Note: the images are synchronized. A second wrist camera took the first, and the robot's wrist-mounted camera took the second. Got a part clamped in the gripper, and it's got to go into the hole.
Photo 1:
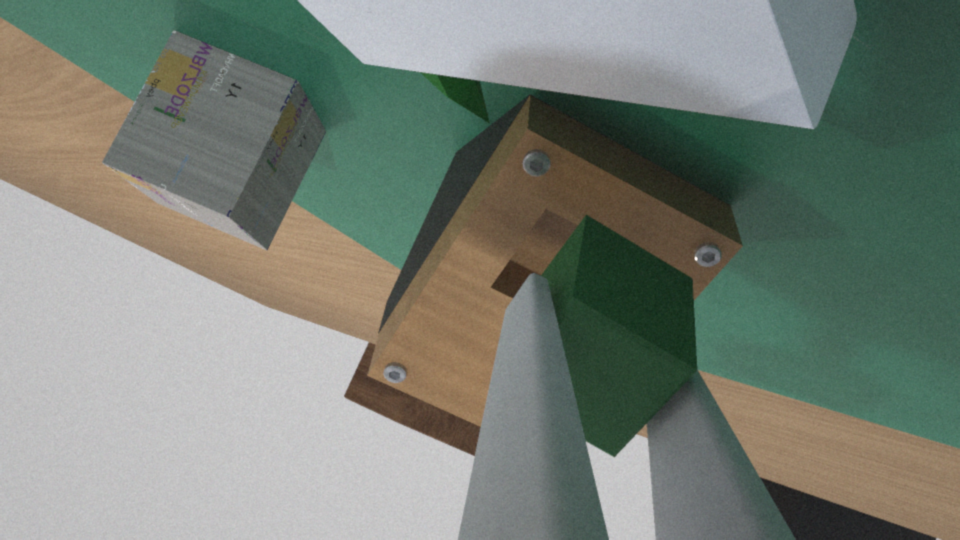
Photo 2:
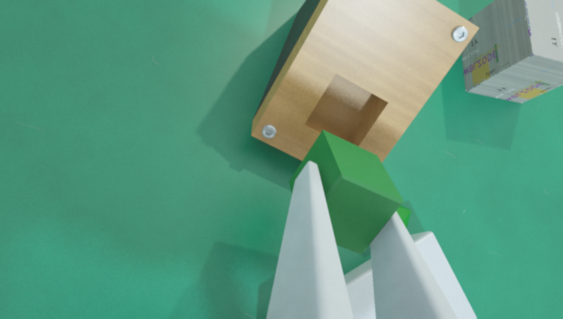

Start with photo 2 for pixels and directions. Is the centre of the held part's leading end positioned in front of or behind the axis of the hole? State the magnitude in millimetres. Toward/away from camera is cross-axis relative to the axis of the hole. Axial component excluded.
behind, 9.7 mm

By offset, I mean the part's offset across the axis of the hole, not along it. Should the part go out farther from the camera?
No

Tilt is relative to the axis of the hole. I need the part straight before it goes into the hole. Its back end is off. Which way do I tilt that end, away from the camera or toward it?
Toward the camera.

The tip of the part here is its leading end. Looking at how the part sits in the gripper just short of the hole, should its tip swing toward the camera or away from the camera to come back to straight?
Its tip should swing 6° away from the camera.

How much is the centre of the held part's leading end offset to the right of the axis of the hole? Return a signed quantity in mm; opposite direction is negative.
-11.1

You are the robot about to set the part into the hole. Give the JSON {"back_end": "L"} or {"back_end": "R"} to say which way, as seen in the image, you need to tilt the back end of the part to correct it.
{"back_end": "L"}

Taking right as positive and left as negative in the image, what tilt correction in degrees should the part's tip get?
4°
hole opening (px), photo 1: (564, 273)
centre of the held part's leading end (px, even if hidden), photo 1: (604, 288)
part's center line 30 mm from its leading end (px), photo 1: (594, 378)
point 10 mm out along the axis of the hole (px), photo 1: (564, 299)
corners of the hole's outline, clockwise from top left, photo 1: (546, 208), (641, 258), (581, 332), (490, 287)
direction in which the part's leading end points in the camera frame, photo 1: [0.18, -0.51, 0.84]
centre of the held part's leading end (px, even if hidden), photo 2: (332, 167)
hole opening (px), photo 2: (345, 114)
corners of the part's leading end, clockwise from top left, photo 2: (323, 131), (373, 155), (340, 200), (291, 179)
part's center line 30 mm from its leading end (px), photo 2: (351, 215)
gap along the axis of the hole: 22.9 mm
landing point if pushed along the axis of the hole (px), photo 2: (326, 142)
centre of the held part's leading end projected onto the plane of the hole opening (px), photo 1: (600, 227)
